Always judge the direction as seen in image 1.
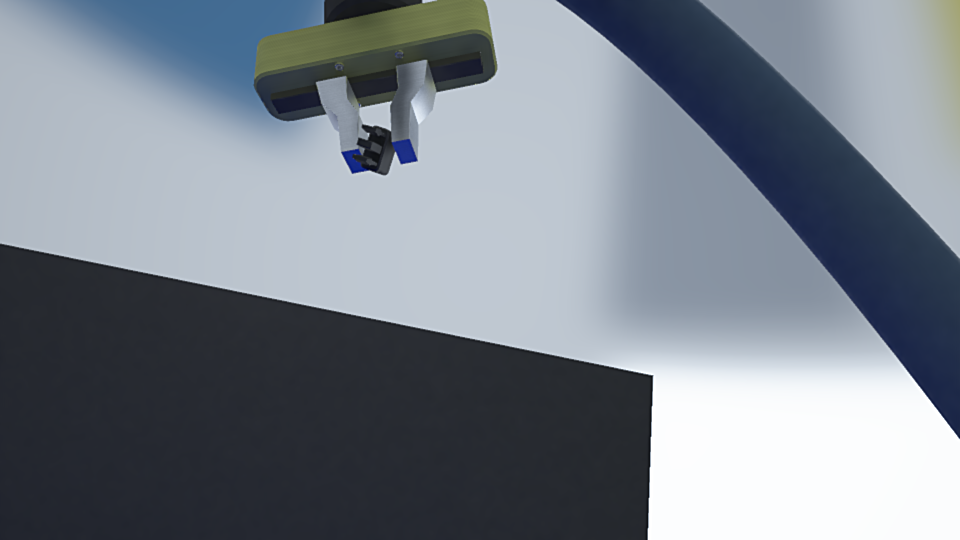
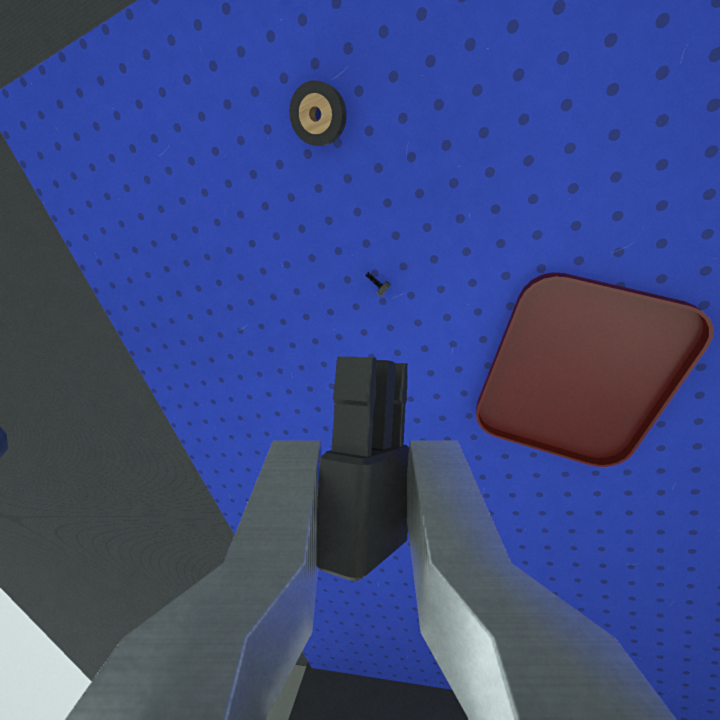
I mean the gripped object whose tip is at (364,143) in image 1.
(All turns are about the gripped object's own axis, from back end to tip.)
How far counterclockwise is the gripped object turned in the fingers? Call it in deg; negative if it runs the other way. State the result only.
-28.5

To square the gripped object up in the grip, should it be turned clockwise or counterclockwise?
counterclockwise

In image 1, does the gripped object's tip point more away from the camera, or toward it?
toward
